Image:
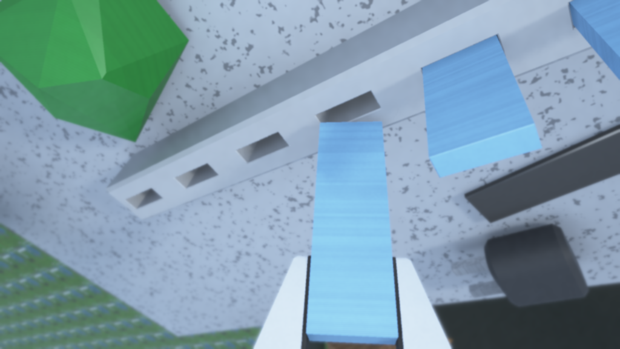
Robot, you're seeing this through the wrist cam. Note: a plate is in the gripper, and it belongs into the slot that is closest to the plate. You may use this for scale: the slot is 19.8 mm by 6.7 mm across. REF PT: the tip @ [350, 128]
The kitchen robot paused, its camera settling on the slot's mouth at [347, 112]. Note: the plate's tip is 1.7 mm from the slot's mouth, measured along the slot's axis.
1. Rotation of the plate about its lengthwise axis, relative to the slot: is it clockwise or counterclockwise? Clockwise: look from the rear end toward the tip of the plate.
clockwise

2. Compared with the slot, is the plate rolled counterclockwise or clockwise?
clockwise

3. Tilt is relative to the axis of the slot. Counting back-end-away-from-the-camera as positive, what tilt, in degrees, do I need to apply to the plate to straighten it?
-9 degrees

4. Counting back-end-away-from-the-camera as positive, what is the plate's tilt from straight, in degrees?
9 degrees

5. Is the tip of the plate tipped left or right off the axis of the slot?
left

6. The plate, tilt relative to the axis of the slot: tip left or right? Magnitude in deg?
left, 7°

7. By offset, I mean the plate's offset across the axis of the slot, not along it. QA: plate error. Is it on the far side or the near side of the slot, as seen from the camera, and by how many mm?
Far side, 4.8 mm

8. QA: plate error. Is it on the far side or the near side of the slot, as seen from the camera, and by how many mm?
Far side, 4.8 mm

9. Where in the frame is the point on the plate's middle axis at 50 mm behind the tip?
[351, 279]

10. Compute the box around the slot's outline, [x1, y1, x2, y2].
[315, 91, 380, 130]

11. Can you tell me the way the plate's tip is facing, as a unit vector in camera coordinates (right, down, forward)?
[0.06, -0.80, 0.60]

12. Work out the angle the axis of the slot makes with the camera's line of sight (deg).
34°

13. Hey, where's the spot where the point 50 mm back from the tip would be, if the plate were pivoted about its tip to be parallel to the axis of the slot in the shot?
[327, 259]

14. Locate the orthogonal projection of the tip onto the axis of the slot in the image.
[346, 115]
